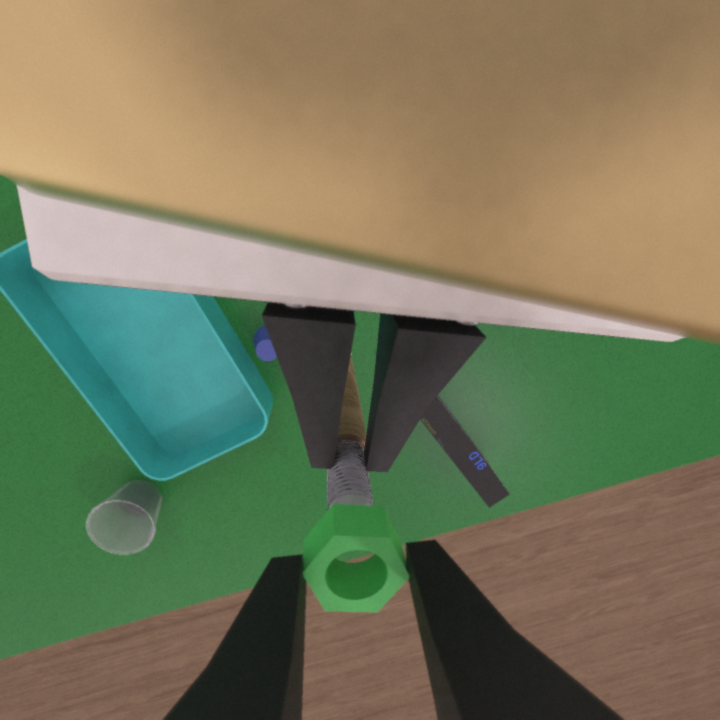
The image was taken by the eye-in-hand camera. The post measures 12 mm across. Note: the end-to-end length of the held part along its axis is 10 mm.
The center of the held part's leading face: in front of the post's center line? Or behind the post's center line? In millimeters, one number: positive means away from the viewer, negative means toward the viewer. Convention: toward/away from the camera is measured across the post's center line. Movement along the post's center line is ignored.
0.0
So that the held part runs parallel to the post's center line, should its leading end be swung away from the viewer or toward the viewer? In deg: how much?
0°
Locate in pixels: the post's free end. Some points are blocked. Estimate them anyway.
(351, 514)
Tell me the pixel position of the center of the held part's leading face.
(353, 539)
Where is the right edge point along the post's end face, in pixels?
(374, 512)
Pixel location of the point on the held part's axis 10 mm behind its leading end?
(356, 574)
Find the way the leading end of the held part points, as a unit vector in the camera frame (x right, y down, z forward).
[-0.08, -0.31, 0.95]
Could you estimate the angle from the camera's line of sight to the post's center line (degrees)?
38°
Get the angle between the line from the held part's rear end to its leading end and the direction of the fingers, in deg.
0°
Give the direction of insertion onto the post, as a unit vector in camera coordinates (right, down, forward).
[-0.08, -0.31, 0.95]
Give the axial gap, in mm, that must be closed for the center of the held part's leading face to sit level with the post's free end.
8.8 mm
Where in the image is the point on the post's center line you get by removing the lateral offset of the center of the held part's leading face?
(353, 539)
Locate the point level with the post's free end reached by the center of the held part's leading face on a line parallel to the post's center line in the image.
(351, 514)
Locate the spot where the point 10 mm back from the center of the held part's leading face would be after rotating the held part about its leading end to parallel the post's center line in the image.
(356, 574)
